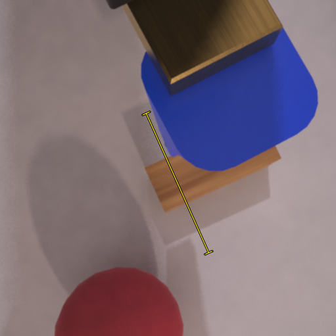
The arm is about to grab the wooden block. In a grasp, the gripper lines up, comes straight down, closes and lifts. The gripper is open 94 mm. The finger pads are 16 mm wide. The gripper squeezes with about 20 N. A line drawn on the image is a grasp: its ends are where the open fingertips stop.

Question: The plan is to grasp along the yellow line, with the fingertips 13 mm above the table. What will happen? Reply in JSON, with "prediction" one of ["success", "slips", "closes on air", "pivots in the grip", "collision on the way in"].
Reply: {"prediction": "success"}
